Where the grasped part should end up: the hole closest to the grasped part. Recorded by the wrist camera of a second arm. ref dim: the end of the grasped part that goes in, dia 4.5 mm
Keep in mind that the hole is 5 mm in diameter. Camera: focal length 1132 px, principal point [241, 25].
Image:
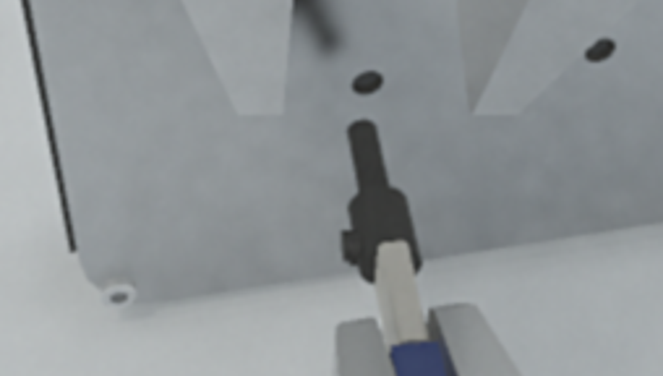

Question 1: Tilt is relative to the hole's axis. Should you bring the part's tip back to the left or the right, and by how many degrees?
The left, 6°
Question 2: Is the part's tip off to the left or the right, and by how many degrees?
The right, 6°
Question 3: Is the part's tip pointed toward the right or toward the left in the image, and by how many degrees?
Toward the right, 6°
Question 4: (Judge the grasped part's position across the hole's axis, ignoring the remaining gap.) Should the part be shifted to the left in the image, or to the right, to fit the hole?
It should be shifted to the right.
